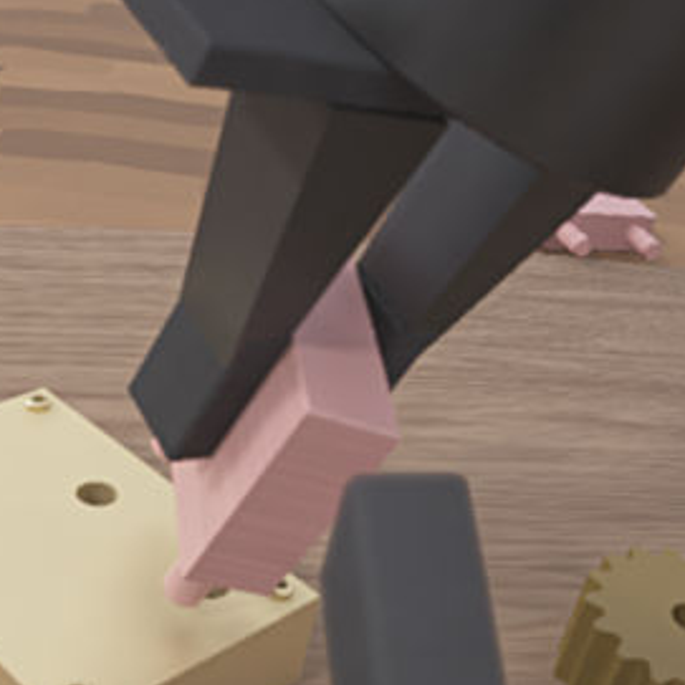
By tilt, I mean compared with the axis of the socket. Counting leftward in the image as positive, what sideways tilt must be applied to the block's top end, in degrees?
19°

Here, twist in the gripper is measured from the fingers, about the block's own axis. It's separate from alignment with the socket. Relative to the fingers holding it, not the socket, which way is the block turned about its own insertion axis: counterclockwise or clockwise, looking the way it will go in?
Clockwise

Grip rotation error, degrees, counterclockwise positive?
-24°

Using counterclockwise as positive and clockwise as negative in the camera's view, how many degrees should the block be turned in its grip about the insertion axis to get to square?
+24°

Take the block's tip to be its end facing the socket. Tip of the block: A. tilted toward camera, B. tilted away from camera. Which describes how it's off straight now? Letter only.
B

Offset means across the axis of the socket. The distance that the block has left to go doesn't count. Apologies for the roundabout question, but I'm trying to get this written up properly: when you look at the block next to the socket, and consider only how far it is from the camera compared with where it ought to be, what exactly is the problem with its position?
It's too close to the camera

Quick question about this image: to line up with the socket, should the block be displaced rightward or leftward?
It should be displaced leftward.

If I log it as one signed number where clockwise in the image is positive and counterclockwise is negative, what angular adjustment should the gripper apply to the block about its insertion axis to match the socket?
-34°
